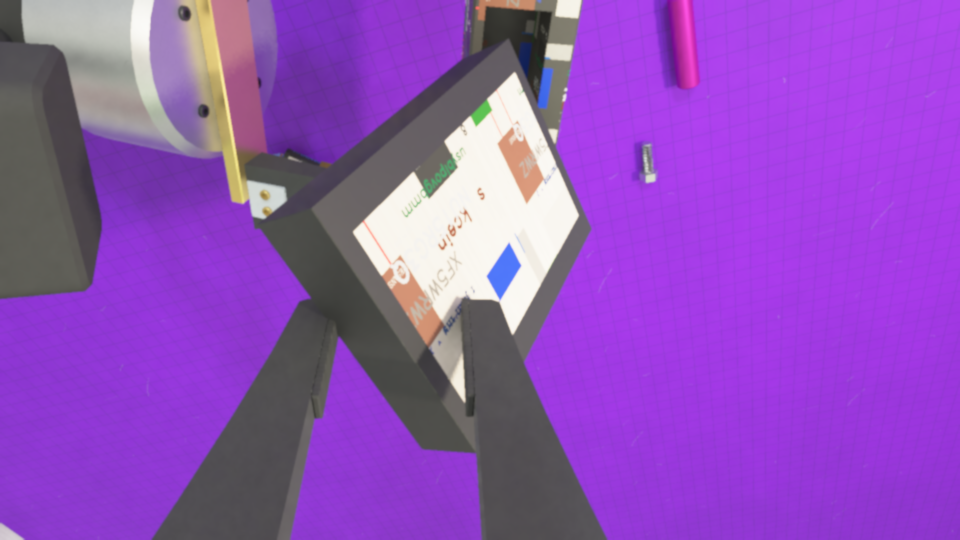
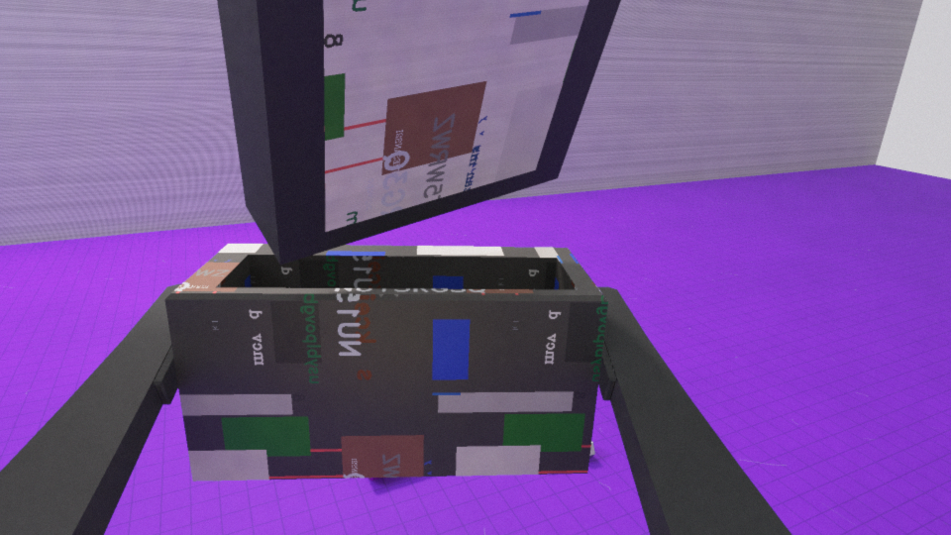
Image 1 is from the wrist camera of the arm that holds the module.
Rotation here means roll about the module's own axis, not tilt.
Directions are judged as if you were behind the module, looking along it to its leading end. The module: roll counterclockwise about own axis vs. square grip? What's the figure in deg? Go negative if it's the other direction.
32.8

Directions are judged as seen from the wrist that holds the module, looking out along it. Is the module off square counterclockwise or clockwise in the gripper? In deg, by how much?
counterclockwise, 32.8°

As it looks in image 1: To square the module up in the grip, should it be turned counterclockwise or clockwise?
clockwise
